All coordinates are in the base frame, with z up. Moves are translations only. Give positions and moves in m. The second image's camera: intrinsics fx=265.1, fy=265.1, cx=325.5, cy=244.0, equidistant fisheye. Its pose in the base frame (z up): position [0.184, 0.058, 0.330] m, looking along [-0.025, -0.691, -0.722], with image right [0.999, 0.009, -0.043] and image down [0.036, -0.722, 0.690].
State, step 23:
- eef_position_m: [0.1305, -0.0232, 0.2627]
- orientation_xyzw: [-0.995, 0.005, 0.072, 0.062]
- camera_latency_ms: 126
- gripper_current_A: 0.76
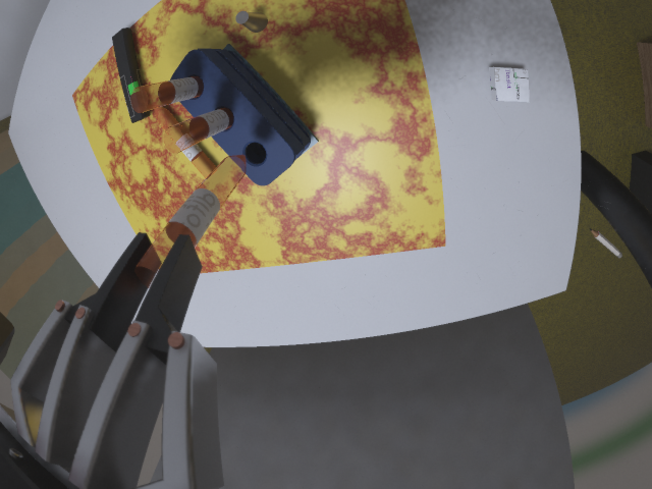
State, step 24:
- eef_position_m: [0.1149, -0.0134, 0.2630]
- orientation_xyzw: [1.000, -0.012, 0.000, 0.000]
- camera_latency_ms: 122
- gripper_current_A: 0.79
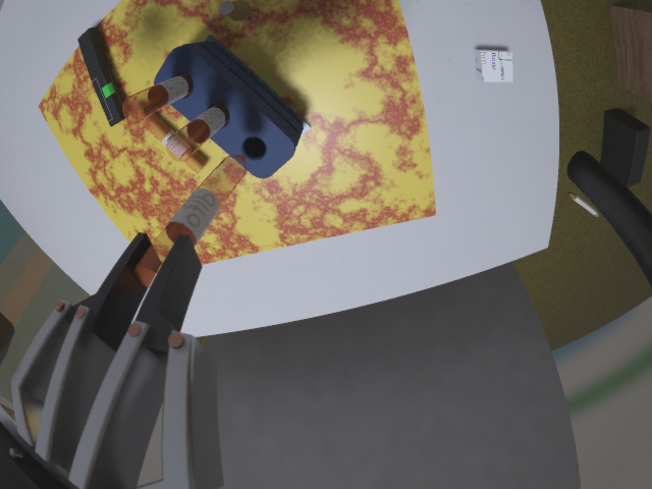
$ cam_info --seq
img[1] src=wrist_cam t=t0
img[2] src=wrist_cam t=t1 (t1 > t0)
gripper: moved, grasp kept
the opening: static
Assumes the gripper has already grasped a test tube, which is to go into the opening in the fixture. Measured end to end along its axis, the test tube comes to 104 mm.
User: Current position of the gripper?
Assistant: [0.1149, -0.0134, 0.2630]

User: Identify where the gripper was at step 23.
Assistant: [0.1305, -0.0232, 0.2627]

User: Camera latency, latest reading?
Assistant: 122 ms
